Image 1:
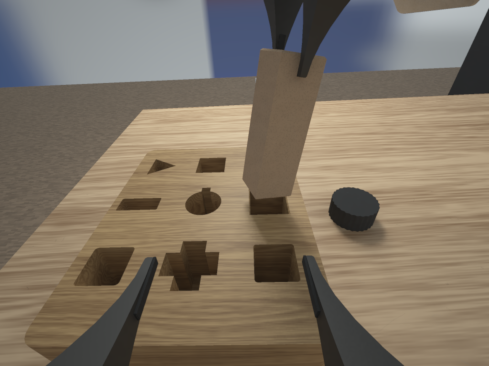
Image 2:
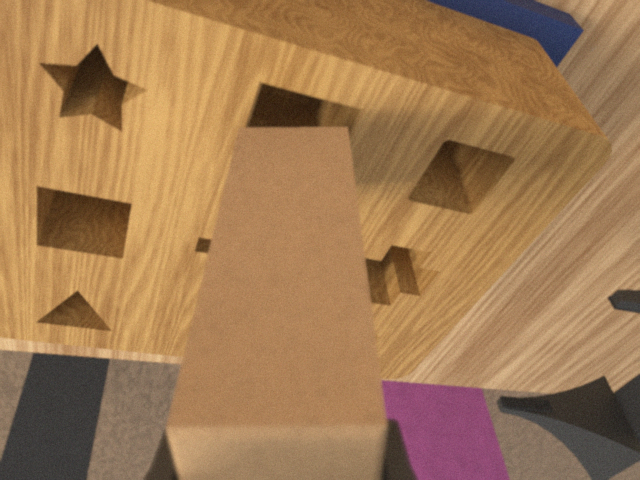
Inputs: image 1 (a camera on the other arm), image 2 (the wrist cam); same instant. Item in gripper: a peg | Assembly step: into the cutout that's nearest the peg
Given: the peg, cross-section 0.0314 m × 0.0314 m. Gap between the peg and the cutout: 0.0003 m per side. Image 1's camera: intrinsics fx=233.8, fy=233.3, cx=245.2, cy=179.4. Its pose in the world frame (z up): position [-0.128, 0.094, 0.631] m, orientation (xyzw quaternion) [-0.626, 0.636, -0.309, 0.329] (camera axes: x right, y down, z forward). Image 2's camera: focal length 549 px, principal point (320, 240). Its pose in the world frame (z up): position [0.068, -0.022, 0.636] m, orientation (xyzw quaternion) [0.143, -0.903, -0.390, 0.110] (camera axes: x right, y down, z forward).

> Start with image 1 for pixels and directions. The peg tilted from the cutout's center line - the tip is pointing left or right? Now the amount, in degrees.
8.4° left

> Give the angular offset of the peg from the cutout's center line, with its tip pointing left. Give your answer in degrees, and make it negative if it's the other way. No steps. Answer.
+8.4

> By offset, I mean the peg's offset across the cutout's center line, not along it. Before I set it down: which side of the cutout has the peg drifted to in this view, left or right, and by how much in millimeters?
Left, 3 millimeters

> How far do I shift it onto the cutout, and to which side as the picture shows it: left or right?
3 mm to the right

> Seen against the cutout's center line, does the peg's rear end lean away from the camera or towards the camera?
away

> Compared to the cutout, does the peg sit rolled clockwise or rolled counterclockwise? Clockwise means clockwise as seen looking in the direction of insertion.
counterclockwise

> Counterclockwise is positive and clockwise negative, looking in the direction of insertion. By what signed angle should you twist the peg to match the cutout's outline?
-19.3°
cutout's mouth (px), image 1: (268, 200)
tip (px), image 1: (265, 188)
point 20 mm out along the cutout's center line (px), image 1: (268, 182)
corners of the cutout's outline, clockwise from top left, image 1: (249, 189), (283, 189), (289, 213), (250, 214)
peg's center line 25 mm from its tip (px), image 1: (270, 161)
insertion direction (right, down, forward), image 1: [0.03, 0.80, 0.59]
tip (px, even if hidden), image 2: (294, 173)
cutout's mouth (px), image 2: (296, 139)
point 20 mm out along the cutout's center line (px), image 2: (300, 181)
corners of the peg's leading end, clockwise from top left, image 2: (243, 129), (343, 129), (340, 212), (250, 212)
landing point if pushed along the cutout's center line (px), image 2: (292, 145)
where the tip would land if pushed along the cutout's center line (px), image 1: (265, 200)

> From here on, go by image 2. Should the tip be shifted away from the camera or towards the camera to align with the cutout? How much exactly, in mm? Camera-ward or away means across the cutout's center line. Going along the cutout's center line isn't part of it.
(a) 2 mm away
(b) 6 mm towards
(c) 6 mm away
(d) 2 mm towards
d
